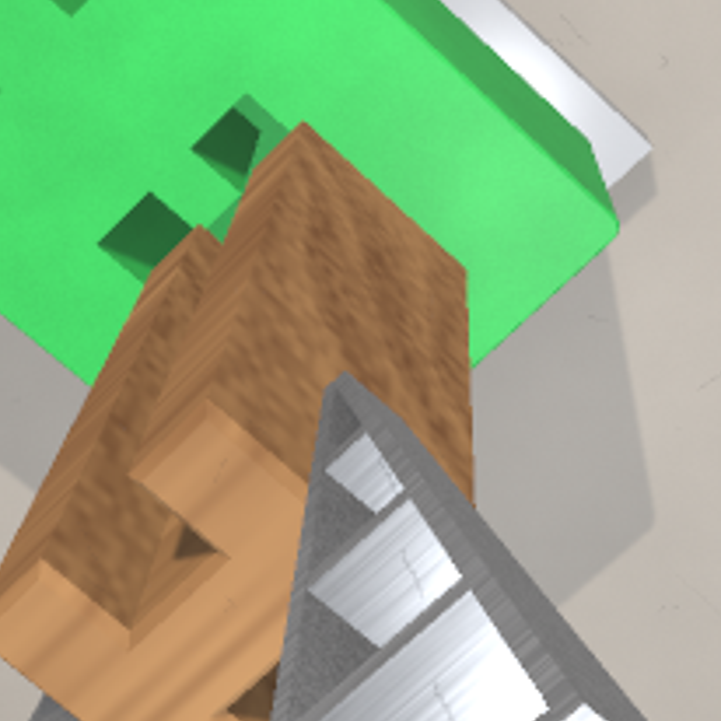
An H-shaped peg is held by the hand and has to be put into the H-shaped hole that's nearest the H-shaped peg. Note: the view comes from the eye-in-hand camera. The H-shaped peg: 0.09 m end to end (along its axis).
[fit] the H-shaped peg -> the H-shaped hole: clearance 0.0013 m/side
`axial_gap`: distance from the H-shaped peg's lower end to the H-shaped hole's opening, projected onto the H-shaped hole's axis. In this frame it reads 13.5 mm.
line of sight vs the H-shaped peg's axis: 25.2 degrees
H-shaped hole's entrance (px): (253, 242)
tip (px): (309, 266)
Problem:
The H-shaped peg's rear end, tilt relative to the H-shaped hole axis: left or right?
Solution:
left
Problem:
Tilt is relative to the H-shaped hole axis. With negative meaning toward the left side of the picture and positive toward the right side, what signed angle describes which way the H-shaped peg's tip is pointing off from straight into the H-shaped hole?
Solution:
+1.7°
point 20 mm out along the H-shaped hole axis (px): (239, 294)
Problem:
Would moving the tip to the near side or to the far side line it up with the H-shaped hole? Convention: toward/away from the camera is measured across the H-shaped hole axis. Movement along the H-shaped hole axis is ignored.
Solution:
far side
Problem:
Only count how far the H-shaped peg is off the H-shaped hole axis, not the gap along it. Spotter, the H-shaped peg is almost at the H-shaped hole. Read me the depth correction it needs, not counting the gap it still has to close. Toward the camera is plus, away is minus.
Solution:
-4 mm
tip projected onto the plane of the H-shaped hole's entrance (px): (315, 233)
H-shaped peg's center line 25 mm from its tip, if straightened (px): (296, 340)
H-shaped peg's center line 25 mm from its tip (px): (292, 336)
